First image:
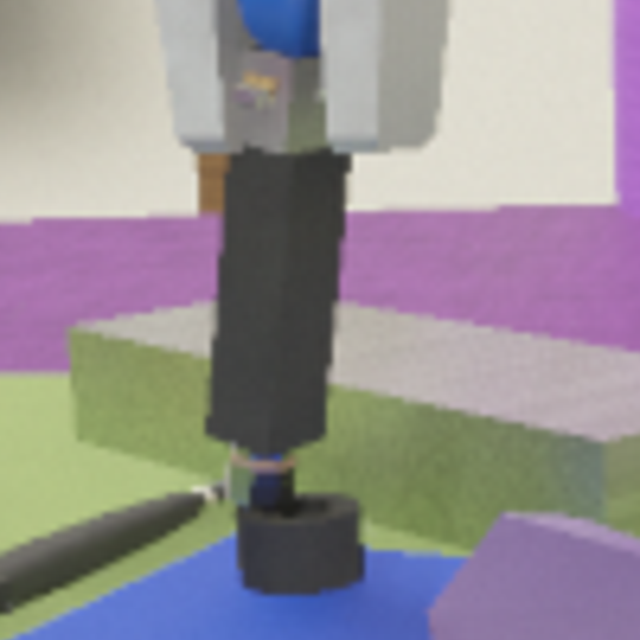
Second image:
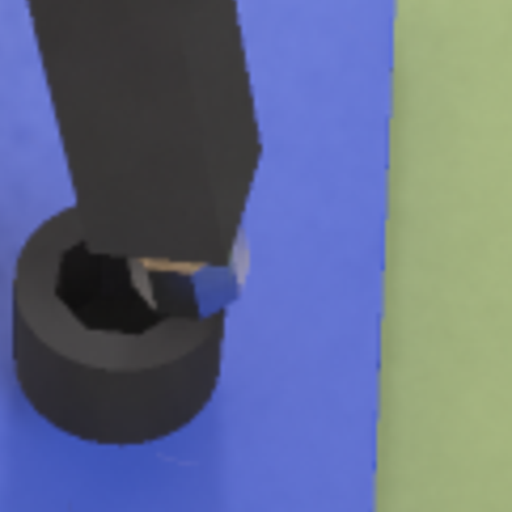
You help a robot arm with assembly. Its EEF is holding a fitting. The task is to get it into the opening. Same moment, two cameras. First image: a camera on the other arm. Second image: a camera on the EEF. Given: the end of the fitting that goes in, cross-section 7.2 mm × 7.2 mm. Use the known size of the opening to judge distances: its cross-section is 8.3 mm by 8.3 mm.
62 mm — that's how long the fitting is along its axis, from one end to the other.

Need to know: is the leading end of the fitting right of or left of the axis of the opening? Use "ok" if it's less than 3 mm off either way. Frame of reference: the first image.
left
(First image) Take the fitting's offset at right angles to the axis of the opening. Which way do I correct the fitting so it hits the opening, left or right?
right
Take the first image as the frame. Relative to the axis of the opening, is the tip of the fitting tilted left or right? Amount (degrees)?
left, 8°
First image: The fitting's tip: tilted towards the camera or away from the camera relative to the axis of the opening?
away
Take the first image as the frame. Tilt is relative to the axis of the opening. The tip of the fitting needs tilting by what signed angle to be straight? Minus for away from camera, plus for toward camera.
+8°
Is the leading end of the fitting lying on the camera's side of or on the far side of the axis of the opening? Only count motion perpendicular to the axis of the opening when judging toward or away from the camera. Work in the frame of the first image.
far side
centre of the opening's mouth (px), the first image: (297, 507)
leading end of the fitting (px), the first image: (259, 497)
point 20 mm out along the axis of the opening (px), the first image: (286, 330)
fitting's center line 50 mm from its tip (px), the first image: (298, 56)
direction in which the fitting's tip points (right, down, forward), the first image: [-0.10, 0.92, 0.37]
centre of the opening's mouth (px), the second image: (120, 281)
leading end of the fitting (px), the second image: (192, 277)
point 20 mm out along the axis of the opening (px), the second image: (130, 73)
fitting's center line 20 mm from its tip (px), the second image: (146, 54)
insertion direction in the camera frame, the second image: [-0.01, 0.77, 0.64]
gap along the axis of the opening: 0.9 mm
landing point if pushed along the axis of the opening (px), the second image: (192, 285)
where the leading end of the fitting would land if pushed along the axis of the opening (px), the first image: (260, 505)
